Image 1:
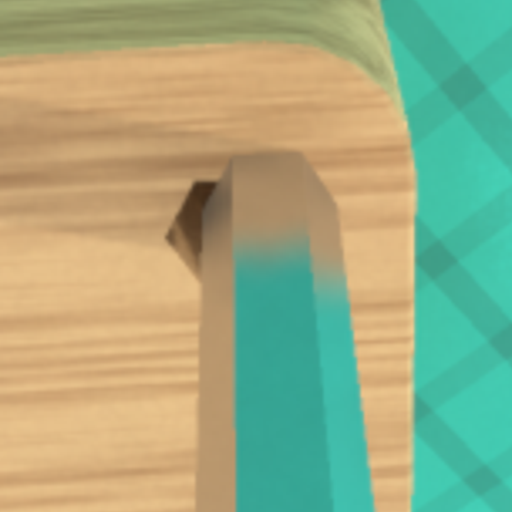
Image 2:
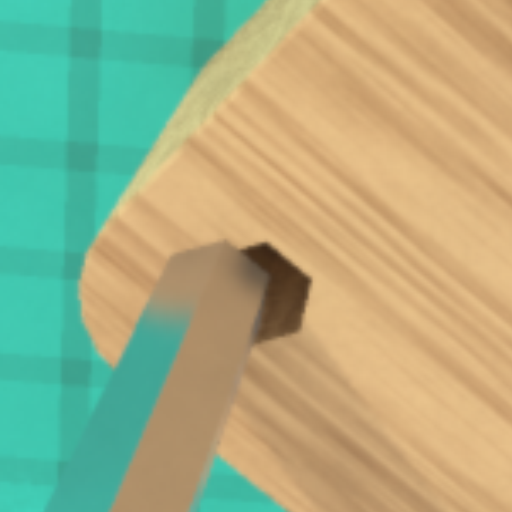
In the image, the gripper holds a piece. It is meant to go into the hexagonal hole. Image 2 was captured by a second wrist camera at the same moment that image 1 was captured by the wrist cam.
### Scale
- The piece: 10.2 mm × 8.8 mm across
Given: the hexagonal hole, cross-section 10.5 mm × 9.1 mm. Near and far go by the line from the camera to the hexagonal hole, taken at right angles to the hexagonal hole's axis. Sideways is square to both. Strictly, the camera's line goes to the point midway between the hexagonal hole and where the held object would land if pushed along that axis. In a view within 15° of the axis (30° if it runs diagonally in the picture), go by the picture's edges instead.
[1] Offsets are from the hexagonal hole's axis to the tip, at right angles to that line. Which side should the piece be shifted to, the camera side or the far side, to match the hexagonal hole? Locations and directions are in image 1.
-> The far side, 2 mm.
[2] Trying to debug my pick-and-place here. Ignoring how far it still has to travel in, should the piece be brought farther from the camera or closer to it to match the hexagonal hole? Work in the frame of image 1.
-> Farther
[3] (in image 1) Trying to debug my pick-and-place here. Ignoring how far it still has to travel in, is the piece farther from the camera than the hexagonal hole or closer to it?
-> Closer
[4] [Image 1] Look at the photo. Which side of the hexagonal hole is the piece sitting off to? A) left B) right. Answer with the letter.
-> B
